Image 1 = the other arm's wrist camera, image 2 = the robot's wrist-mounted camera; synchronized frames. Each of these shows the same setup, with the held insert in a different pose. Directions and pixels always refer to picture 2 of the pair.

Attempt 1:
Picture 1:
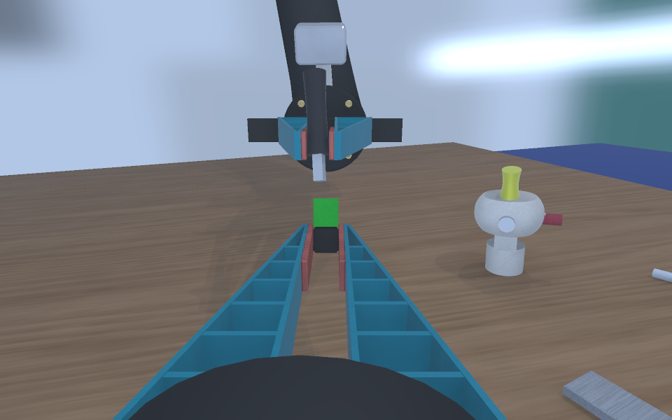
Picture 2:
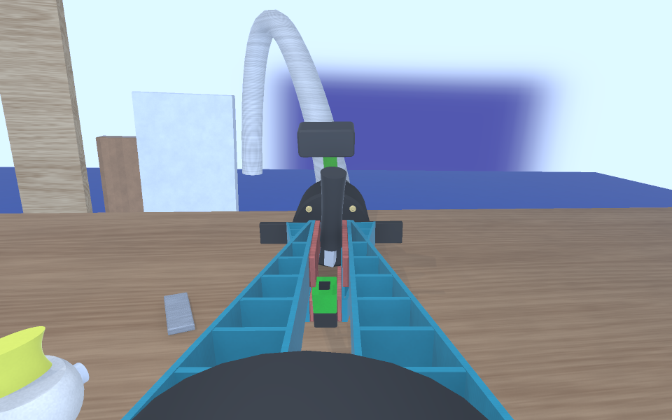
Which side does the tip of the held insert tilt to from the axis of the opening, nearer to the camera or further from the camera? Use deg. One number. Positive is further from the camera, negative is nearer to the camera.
0
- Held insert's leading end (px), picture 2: (330, 263)
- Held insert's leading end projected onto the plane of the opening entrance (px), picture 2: (330, 275)

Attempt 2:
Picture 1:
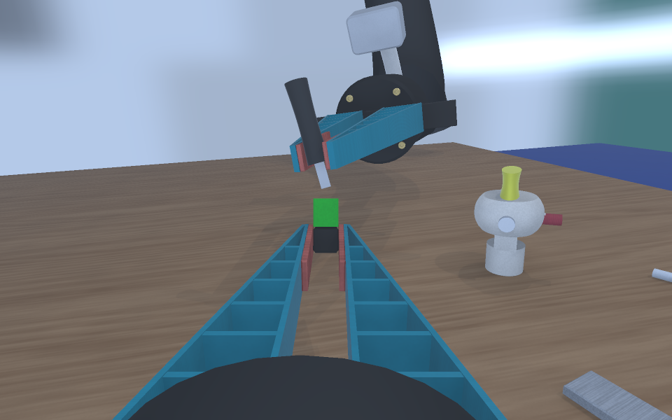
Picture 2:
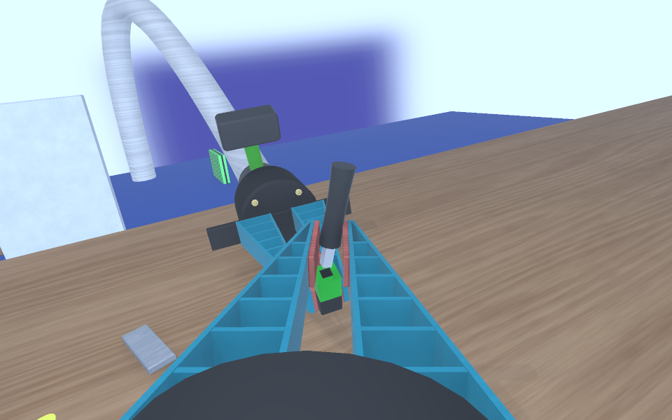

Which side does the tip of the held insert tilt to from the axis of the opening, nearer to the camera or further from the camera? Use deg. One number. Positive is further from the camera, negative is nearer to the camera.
-14
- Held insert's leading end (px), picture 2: (325, 265)
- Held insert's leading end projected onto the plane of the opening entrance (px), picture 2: (326, 272)
